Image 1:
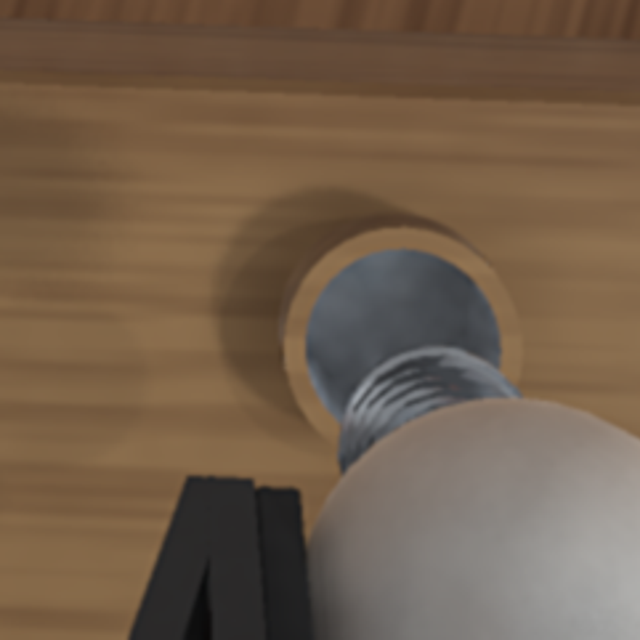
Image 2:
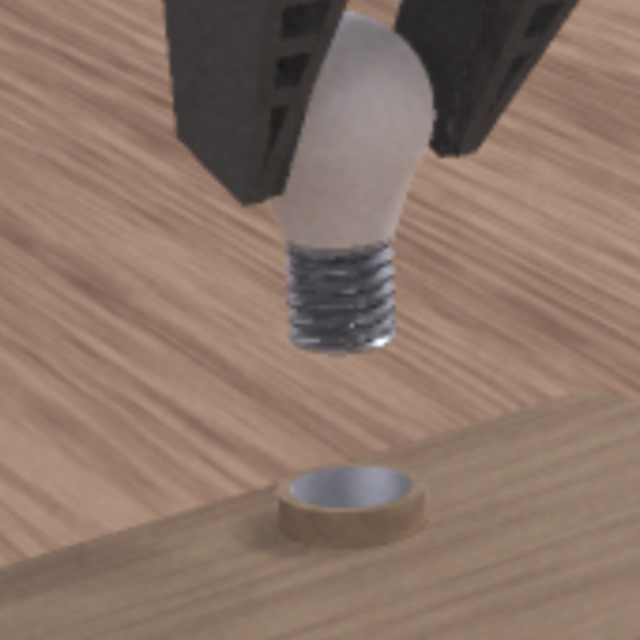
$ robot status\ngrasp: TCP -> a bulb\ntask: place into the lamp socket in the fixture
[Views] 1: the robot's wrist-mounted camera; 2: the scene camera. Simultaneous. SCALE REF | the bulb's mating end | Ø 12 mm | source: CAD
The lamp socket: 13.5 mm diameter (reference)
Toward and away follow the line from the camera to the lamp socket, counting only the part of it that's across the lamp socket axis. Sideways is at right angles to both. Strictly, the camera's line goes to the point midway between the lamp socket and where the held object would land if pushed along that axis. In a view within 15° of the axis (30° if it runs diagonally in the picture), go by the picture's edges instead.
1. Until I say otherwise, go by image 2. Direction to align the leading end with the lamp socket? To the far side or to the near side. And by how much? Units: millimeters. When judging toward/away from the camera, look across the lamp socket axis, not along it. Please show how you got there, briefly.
Image 2: leading end at (342, 339), lamp socket at (351, 487)
Image 1: leading end at (435, 443), lamp socket at (403, 348)
Let g be the gap along the axis, d the offset away from image 2's camera, and s the offset to the right in image 2
s ≈ -0.4 mm
In image 2 it looks 16.0 mm out along the axis: 0.94 g + 0.34 d = 16.0
In image 1 it looks -0.7 mm across the axis (right is positive): 0.91 d + 0.42 s = -0.7
Solving: g = 17.2 mm, d = -0.6 mm
Answer: 0.6 mm to the far side

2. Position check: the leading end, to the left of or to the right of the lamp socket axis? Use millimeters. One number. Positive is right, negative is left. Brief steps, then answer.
Leading end at (342, 339), lamp socket at (351, 487)
Gap along the axis ≈ 17.2 mm
Pushed straight in, it lands at (348, 488)
Its miss has a component of 3.3 px left
Scale that way ≈ 9.16 px/mm
Offset = 3.3 / 9.16 = 0.4 mm
Answer: -0.4

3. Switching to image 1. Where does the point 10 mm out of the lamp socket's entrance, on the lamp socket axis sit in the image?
(426, 398)

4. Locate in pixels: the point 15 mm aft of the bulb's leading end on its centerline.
(483, 552)

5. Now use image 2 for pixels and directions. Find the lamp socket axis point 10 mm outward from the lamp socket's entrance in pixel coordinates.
(348, 400)

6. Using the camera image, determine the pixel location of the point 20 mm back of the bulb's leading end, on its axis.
(335, 160)

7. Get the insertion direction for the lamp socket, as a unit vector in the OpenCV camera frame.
[0.00, 0.94, 0.33]

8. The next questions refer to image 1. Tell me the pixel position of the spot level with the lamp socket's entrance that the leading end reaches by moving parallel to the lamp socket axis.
(393, 351)
